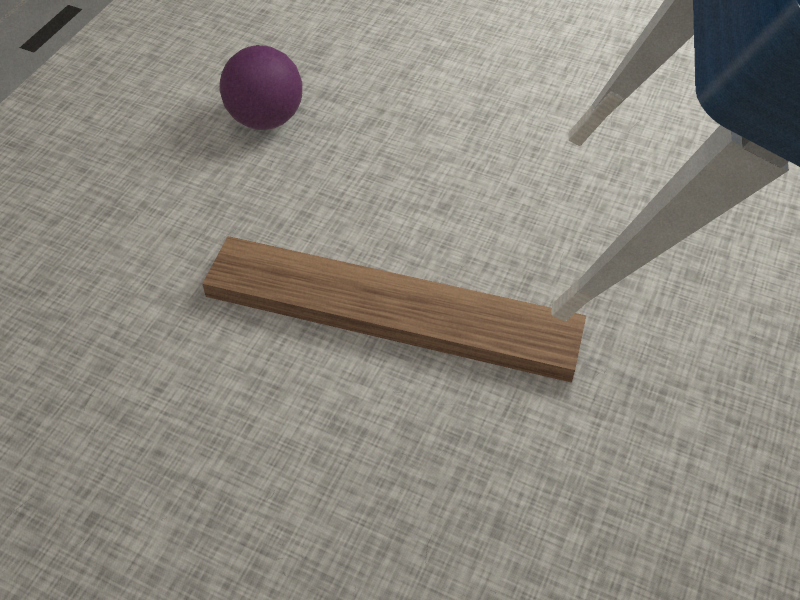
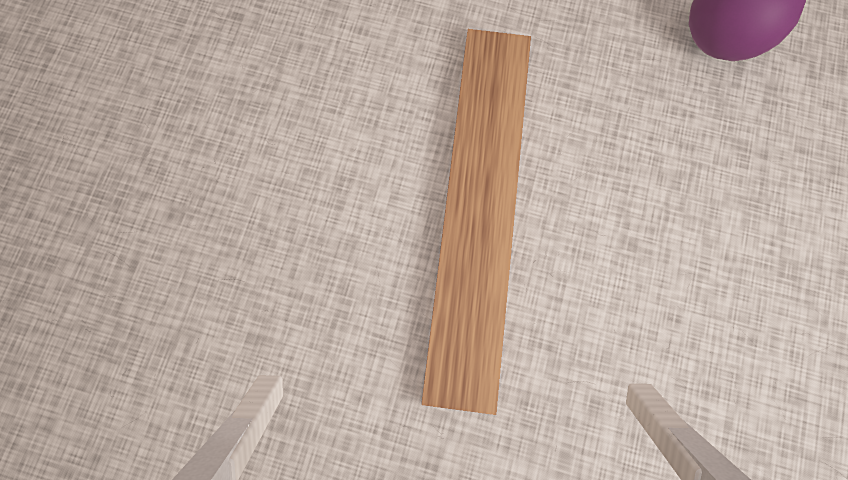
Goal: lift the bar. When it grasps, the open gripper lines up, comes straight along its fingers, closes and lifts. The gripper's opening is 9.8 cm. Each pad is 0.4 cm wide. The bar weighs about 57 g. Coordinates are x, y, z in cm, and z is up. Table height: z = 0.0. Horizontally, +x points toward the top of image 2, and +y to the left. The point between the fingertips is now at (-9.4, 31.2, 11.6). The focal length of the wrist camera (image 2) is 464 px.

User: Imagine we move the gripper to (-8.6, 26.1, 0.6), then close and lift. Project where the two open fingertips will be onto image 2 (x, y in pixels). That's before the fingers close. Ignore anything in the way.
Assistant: (442, 347) and (630, 351)

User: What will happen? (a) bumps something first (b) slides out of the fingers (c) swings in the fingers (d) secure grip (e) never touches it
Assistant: a

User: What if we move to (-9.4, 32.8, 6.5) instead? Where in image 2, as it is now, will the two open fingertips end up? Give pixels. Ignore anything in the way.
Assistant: (279, 372) and (529, 377)

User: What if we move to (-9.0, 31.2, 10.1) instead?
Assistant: (297, 367) and (605, 374)

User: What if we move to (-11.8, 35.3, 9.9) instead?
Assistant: (159, 459) and (476, 466)

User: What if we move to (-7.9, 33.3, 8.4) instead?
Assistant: (250, 331) and (524, 337)
